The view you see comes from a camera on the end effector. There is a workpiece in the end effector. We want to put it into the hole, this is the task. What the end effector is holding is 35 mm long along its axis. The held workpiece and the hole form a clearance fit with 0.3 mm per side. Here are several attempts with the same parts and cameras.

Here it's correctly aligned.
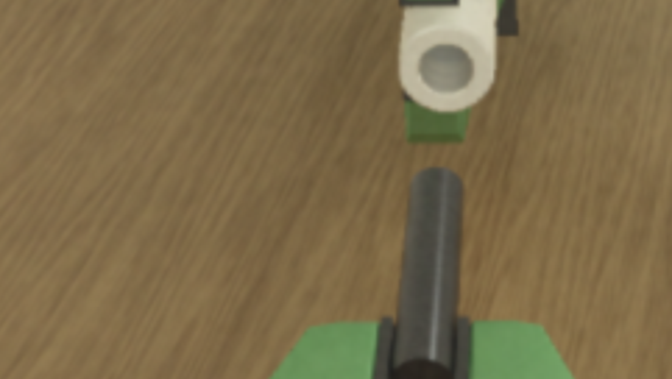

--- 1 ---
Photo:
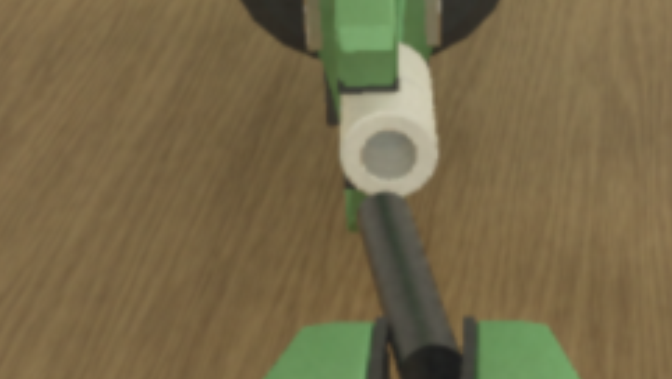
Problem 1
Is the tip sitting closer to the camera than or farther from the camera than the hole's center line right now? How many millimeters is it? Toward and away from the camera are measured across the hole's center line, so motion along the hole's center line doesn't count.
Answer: 4 mm closer
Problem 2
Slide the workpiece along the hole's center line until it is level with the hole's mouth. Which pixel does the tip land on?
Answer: (381, 123)
